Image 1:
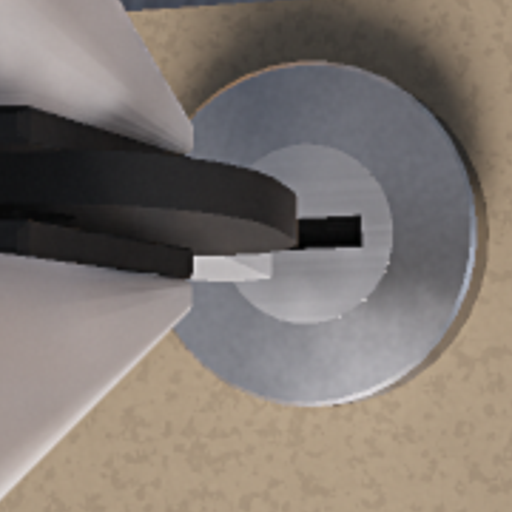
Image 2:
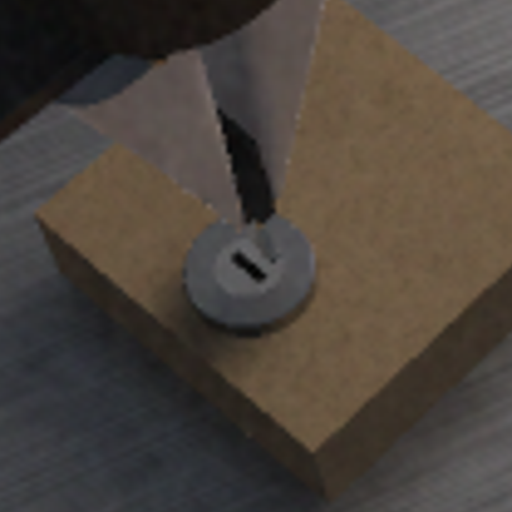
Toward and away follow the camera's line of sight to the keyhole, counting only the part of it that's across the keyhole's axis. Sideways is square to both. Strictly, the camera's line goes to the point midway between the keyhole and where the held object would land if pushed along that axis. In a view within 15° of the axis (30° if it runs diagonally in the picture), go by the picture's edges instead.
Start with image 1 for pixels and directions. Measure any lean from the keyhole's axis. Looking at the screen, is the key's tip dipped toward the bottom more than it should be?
Yes
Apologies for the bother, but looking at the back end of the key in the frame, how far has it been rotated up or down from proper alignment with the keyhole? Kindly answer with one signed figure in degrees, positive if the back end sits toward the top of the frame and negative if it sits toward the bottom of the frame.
+4°
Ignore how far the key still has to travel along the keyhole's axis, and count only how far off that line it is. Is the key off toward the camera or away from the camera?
away from the camera
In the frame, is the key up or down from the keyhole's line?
It's down from the line in the frame.
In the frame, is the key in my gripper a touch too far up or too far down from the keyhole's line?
down
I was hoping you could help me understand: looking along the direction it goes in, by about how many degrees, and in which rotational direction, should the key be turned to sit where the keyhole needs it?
3° counterclockwise
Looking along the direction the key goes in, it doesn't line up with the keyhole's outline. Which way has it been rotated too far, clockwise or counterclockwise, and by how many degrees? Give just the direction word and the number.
clockwise 3
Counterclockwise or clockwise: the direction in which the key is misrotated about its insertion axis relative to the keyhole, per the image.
clockwise
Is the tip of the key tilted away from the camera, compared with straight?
Yes
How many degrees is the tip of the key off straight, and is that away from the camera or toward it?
5°, away from the camera
